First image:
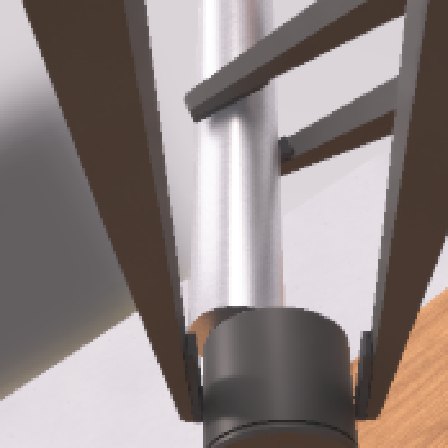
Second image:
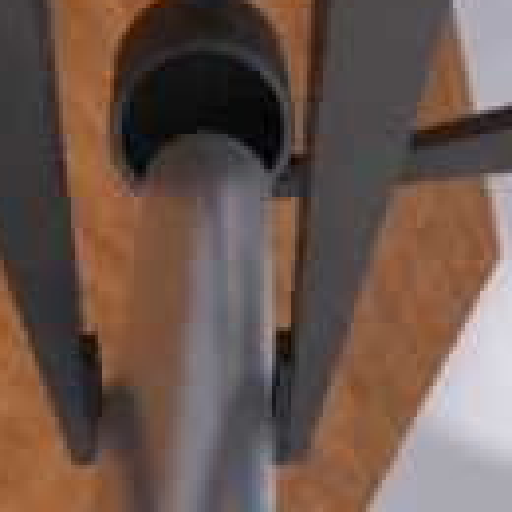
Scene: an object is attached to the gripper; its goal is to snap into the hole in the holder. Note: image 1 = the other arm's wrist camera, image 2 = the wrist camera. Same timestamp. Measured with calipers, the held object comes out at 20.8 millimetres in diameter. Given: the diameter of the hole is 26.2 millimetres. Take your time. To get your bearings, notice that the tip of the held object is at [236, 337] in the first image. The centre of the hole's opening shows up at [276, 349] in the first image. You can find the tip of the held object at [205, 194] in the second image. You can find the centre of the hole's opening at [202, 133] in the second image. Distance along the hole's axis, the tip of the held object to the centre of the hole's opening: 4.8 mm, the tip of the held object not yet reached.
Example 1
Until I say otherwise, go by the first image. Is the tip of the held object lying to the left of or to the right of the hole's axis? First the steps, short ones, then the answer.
Tip at [236, 337], hole at [276, 349]
Gap along the axis ≈ 4.8 mm
Pushed straight in, it lands at [237, 356]
Its miss has a component of 39.2 px to the left
Scale that way ≈ 4.8 px/mm
Offset = 39.2 / 4.8 = 8.2 mm
Answer: left
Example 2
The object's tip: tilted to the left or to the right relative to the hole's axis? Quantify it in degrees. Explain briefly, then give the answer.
Tip at [236, 337]
50 mm back along its center line: [236, 171]
If it were straight, that would be at [233, 163]
The difference has a component of 3.1 px to the right
At about 4.17 px/mm, that's 3.1 / 4.17 = 0.7 mm
Its tail end leans asin(0.7 / 50) = 1° that way, so its tip points to the left
Answer: left, 1 degree
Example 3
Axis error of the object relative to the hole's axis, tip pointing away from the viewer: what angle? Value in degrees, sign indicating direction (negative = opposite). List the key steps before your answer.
Tip at [236, 337]
50 mm back along its center line: [236, 171]
If it were straight, that would be at [233, 163]
The difference has a component of 8.1 px away from the viewer
At about 3.14 px/mm, that's 8.1 / 3.14 = 2.6 mm
Its tail end leans asin(2.6 / 50) = 3° that way, so its tip points toward the viewer
Answer: -3
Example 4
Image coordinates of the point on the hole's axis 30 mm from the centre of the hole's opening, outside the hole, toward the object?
[270, 237]
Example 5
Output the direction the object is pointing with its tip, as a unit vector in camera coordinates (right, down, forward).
[0.02, 0.86, -0.51]
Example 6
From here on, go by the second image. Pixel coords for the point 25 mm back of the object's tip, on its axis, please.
[199, 266]
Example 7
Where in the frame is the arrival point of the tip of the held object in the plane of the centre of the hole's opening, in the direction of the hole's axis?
[204, 182]
